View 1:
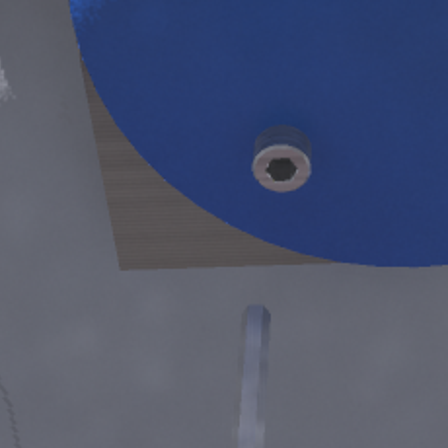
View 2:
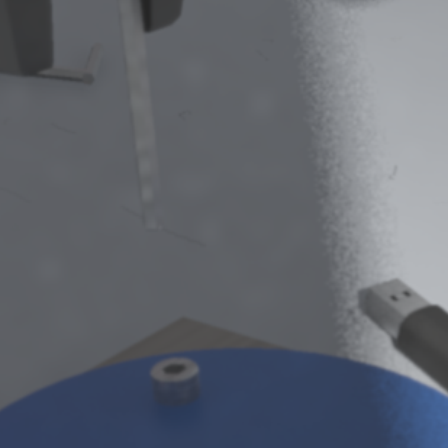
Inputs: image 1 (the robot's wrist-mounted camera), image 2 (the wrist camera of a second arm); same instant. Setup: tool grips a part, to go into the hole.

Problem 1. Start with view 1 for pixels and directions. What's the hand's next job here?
Twist the part 3° counterclockwise, as seen from its back end. Shift the part 2.4 mm right and 4.4 mm to the near side. Then slide it straight in.
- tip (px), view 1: (256, 312)
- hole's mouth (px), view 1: (281, 170)
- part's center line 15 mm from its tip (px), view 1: (250, 397)
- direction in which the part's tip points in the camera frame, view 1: [0.00, -0.58, 0.82]
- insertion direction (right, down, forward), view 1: [0.00, -0.58, 0.82]
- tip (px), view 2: (153, 226)
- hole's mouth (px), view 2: (174, 368)
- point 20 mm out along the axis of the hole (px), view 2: (163, 268)
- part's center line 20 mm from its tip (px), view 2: (141, 116)
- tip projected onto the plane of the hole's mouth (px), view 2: (168, 356)
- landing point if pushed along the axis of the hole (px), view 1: (264, 193)
